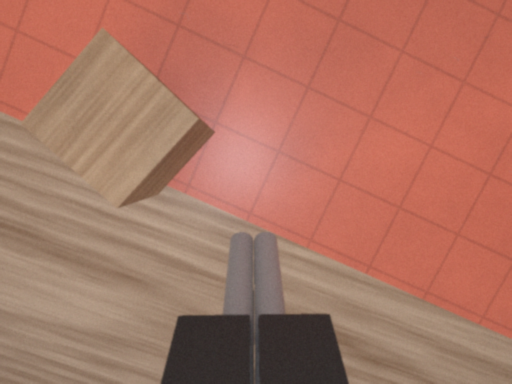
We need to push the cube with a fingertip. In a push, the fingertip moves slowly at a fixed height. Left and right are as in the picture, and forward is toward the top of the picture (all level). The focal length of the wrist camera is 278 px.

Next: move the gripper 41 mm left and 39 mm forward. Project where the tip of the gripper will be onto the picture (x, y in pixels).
(152, 152)

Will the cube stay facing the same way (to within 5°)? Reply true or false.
true

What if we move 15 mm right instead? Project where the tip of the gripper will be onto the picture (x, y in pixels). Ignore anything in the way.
(289, 244)

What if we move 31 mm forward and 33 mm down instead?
(253, 169)

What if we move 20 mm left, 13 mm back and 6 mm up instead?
(205, 281)

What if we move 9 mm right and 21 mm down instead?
(270, 231)

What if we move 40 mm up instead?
(254, 287)

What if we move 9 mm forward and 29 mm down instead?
(253, 212)

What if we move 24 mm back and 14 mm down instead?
(253, 286)
